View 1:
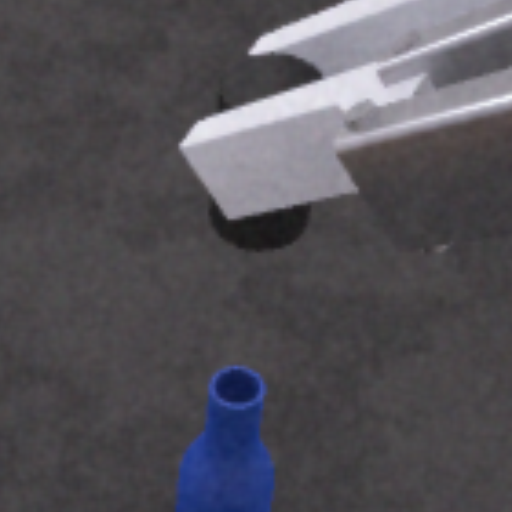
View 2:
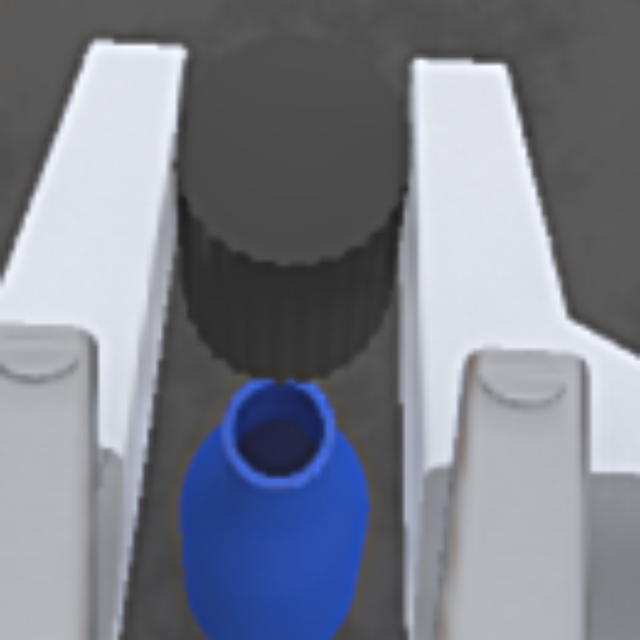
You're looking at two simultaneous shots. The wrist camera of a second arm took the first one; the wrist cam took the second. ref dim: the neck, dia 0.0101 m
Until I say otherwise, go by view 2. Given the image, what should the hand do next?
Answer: It's lined up and straight, so slide it straight on.

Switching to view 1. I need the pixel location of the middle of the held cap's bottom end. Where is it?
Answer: (258, 216)

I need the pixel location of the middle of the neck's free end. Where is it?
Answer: (237, 386)

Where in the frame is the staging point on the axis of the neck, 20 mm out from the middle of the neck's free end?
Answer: (245, 313)

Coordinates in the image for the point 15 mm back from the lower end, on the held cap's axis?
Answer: (266, 145)

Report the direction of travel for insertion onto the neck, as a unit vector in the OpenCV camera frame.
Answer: [0.04, 0.61, 0.79]

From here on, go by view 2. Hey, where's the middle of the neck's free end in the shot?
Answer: (278, 429)

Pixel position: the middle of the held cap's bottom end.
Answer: (287, 277)

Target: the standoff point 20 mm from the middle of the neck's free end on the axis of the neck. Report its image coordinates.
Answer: (282, 364)

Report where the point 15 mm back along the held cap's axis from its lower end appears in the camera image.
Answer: (290, 207)

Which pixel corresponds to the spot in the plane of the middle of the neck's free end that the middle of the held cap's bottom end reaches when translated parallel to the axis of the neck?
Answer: (278, 432)

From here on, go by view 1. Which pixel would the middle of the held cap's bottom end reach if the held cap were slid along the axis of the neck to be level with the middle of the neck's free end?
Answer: (238, 387)

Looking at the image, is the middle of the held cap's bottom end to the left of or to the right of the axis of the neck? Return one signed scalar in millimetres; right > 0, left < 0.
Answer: 0
